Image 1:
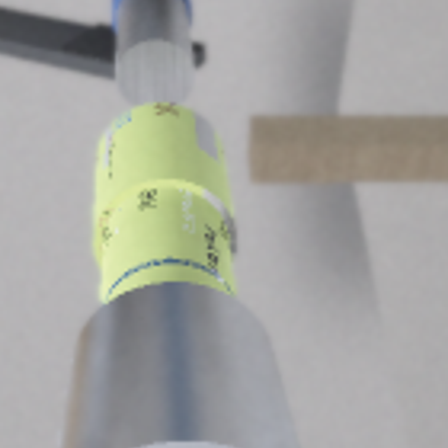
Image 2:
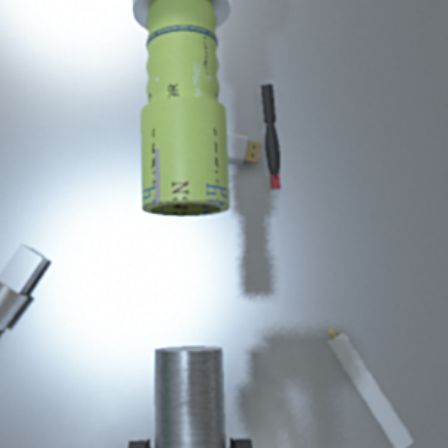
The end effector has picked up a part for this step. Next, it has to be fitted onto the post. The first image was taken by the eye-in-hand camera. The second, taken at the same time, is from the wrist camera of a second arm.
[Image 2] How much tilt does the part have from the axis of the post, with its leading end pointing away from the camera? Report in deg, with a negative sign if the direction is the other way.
0
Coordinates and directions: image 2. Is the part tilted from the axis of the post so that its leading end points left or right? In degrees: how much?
0°
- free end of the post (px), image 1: (155, 76)
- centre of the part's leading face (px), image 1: (160, 158)
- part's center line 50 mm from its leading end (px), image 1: (174, 394)
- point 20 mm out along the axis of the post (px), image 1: (159, 133)
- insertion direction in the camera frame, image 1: [0.00, -0.32, 0.95]
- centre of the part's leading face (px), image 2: (185, 210)
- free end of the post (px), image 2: (188, 348)
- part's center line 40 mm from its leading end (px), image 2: (181, 36)
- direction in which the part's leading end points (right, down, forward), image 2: [0.02, 0.98, -0.22]
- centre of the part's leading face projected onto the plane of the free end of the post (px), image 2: (188, 348)
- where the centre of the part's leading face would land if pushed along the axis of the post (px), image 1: (155, 76)
